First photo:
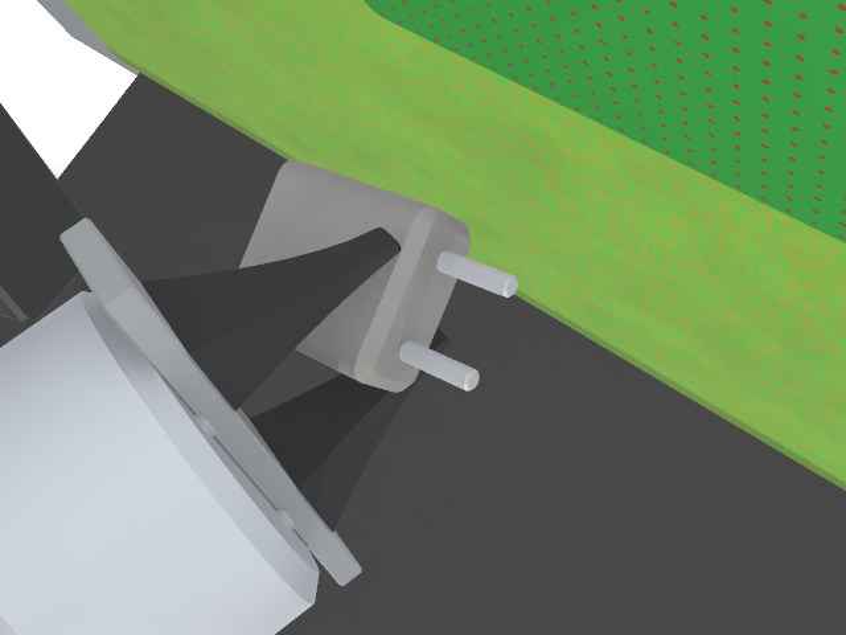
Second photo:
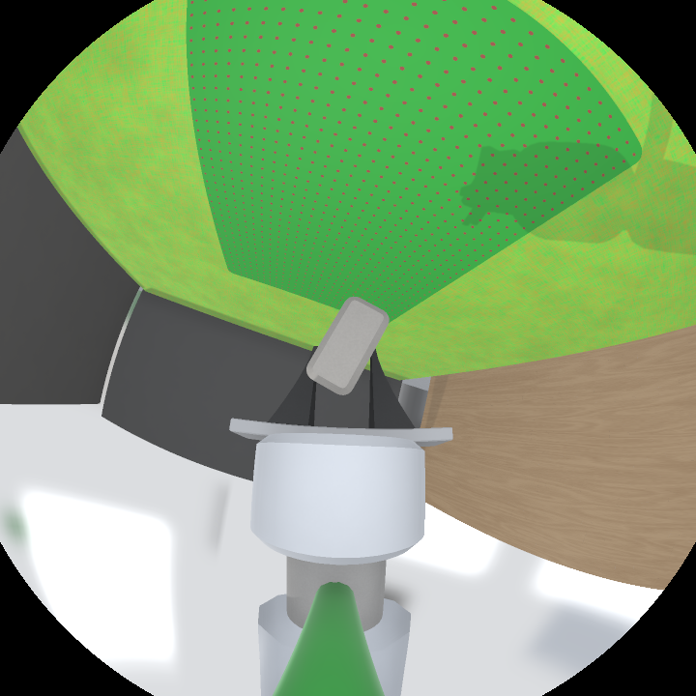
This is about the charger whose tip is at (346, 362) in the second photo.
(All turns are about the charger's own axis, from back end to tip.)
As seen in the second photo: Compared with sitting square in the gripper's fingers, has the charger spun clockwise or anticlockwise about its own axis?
clockwise

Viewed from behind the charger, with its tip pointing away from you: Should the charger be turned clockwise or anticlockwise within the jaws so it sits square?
anticlockwise

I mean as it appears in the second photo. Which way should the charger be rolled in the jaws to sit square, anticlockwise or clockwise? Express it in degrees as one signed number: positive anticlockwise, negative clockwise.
26.9

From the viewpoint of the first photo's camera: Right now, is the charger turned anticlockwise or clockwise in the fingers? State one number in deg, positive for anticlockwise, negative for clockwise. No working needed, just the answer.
26.9
